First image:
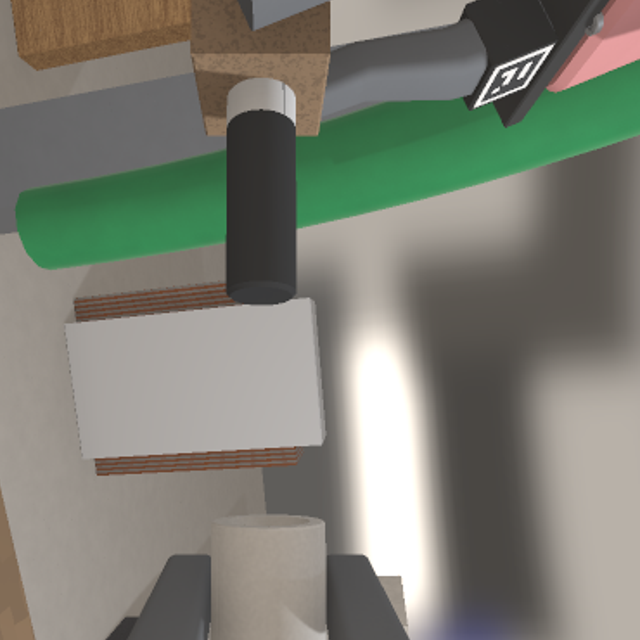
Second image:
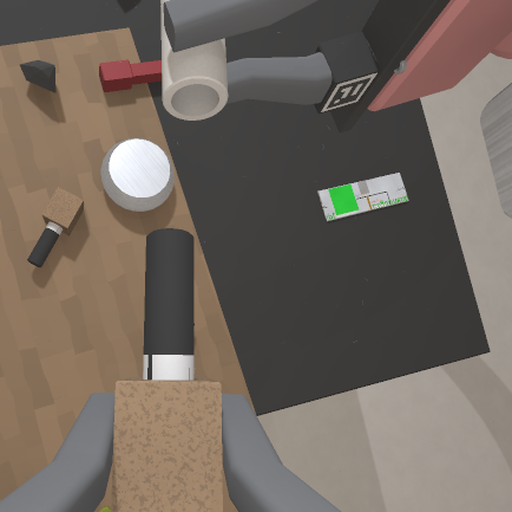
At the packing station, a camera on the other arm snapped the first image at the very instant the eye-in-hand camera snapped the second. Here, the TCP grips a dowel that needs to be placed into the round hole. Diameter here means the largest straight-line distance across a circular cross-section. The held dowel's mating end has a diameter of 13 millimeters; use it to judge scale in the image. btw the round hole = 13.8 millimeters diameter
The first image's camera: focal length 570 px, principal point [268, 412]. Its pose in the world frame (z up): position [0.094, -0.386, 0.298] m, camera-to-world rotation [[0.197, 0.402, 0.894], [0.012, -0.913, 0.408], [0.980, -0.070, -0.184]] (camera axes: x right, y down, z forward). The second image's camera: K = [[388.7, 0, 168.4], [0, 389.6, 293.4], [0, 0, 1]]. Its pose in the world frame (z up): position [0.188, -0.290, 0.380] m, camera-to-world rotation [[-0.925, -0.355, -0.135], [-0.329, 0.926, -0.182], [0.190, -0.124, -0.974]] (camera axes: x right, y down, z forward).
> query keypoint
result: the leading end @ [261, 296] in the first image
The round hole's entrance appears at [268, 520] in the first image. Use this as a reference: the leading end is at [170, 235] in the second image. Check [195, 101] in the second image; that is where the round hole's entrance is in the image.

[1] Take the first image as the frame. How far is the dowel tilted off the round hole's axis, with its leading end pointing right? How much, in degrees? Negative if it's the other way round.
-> 0

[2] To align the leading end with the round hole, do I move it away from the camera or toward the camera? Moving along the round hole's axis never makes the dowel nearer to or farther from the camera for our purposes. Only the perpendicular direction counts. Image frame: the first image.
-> toward

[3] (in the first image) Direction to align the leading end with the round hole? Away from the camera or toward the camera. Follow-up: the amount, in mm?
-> toward, 8 mm

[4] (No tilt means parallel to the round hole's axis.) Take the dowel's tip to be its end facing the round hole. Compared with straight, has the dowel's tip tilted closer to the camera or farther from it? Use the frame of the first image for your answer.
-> Closer to the camera.

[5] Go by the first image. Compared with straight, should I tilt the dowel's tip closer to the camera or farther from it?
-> Farther from the camera.

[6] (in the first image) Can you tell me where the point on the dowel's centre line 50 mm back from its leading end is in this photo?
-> [261, 42]

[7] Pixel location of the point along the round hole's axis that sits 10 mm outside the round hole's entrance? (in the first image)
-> [268, 459]

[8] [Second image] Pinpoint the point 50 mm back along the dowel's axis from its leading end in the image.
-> [167, 428]

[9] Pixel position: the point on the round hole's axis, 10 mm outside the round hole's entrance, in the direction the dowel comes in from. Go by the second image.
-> [196, 132]

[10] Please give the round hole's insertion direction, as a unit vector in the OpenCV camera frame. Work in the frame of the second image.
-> [-0.02, -0.98, 0.18]

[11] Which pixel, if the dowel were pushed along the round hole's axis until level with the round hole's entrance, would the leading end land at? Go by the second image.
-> [167, 104]

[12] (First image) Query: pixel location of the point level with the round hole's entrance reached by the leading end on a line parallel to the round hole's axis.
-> [261, 515]

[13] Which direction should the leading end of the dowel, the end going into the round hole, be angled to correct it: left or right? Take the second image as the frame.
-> left

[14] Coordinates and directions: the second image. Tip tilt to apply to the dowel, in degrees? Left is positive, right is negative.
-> +2°
